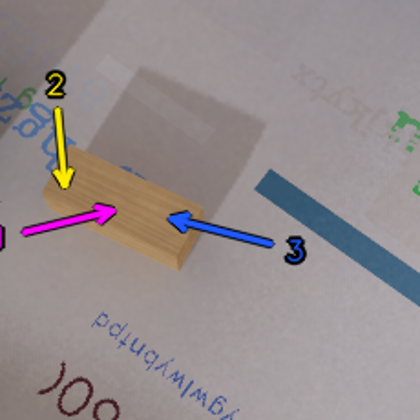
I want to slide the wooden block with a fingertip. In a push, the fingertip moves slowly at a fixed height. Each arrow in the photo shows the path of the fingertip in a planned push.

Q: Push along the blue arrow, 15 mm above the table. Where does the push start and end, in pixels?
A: From (270, 243) to (171, 218)

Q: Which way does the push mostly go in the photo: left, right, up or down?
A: left

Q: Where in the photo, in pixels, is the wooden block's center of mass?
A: (124, 208)

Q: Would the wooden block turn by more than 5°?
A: No
